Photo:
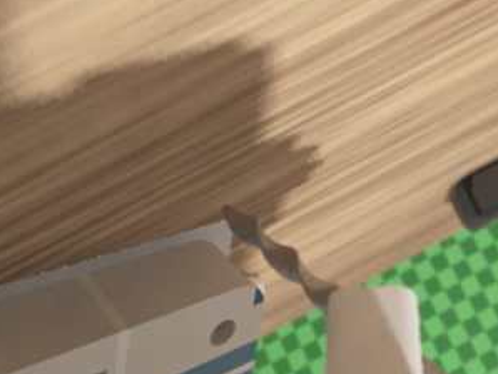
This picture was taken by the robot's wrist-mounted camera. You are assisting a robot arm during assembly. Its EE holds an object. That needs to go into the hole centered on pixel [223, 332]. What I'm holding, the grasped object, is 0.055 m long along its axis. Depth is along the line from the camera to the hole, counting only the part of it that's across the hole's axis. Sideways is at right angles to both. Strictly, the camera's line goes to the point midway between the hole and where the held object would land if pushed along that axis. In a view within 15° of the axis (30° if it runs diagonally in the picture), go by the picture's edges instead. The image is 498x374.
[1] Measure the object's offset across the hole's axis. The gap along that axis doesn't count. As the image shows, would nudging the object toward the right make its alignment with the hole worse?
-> Yes

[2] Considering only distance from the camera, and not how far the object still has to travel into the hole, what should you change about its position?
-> Move it farther from the camera

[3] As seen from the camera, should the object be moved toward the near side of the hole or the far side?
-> far

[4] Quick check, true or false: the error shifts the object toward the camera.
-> True

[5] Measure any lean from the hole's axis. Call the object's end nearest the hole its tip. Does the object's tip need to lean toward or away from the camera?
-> It needs to lean toward the camera.

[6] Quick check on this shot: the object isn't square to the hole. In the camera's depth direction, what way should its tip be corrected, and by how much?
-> Toward the camera, 6°
